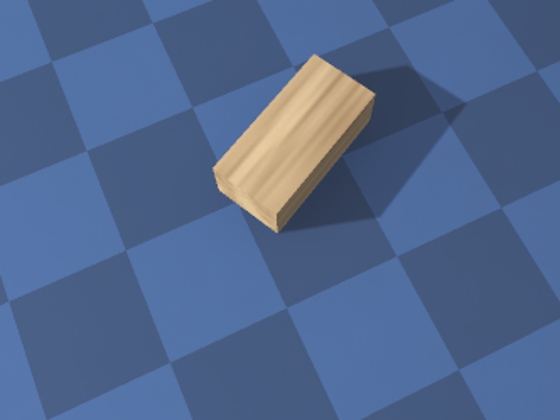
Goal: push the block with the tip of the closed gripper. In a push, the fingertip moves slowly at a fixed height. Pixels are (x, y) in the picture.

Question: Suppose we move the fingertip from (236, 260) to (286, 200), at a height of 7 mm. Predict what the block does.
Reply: It slides, and turns counterclockwise by about 15° (seen from above).
